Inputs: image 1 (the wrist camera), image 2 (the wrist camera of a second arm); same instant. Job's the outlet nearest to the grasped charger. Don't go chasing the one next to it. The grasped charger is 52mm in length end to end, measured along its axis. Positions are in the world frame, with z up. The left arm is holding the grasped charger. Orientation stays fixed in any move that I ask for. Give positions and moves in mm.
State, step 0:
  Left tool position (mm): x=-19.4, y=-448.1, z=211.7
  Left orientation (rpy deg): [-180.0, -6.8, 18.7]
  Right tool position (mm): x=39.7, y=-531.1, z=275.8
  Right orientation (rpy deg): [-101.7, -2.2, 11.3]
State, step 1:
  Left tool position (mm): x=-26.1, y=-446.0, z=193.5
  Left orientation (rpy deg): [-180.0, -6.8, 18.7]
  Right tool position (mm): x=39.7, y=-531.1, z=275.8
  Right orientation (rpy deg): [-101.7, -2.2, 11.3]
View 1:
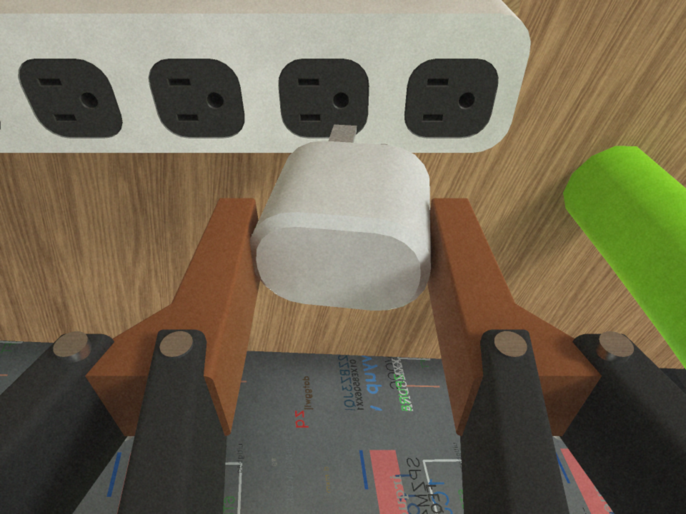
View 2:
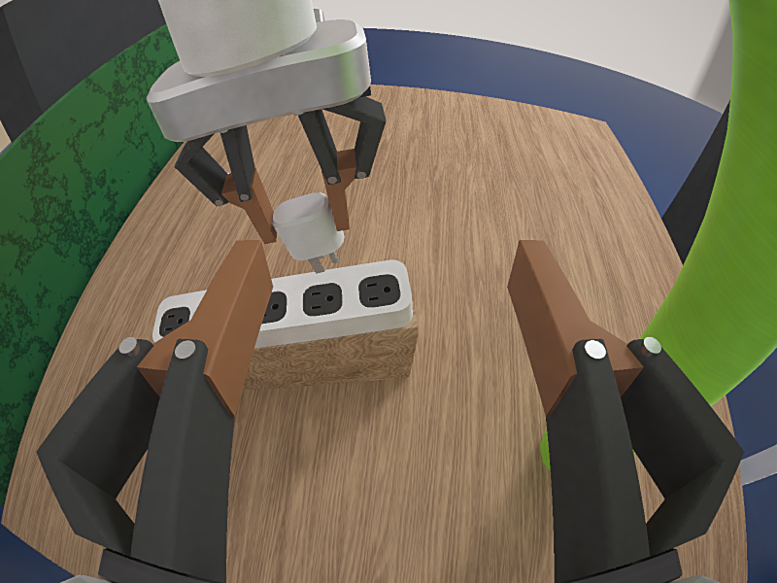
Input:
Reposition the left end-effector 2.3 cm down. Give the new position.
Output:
x=-26.1, y=-446.0, z=170.5
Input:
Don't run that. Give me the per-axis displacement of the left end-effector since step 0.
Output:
x=-6.7, y=2.1, z=-18.2
